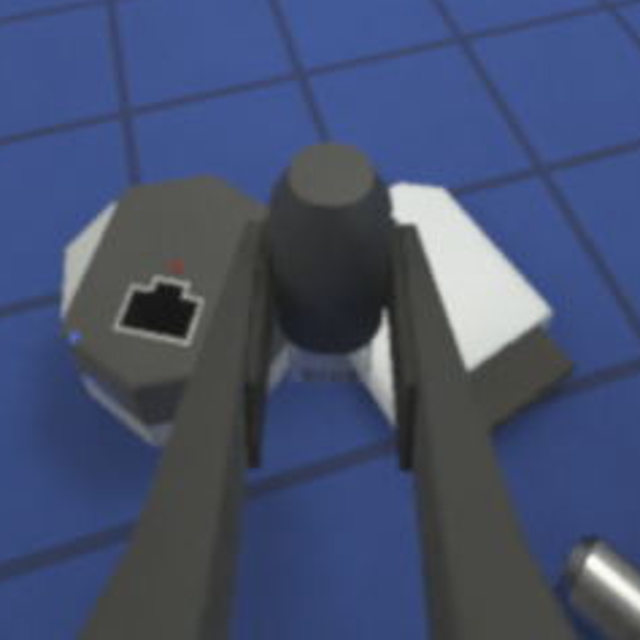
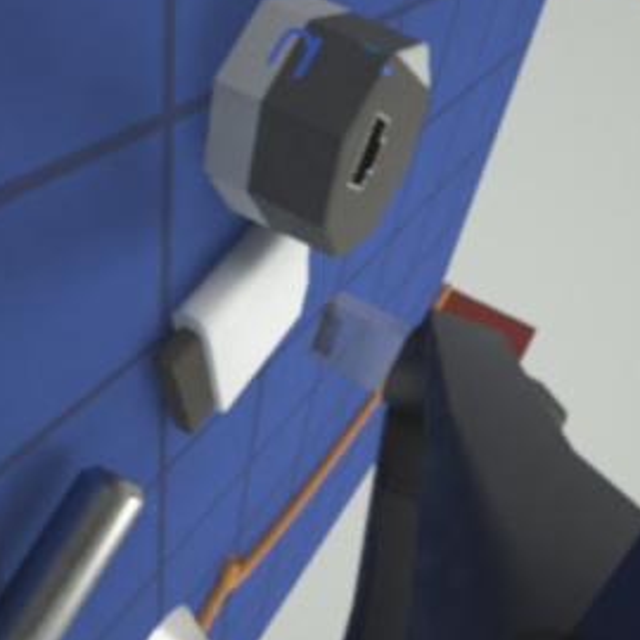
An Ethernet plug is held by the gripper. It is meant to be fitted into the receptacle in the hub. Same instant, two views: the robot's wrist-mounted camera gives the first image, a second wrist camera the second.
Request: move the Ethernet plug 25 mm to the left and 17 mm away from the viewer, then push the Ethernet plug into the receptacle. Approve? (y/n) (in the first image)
No. Tilt the Ethernet plug's back end 2° toward the viewer, pivoting on its leading end. Roll it 11° clockwise, as seen from its back end. Then make that move, and push it straight in.
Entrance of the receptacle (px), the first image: (159, 314)
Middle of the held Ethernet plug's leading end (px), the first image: (330, 361)
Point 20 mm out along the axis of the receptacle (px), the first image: (139, 249)
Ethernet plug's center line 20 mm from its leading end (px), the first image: (330, 289)
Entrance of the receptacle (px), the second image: (368, 152)
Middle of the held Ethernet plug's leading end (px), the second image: (322, 323)
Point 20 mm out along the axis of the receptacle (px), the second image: (473, 200)
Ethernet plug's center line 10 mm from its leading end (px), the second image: (373, 348)
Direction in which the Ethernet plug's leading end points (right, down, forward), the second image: [-0.89, -0.44, 0.09]
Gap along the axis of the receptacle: 5 mm
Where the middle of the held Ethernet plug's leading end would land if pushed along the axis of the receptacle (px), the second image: (296, 310)
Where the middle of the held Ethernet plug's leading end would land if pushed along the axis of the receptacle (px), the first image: (330, 376)
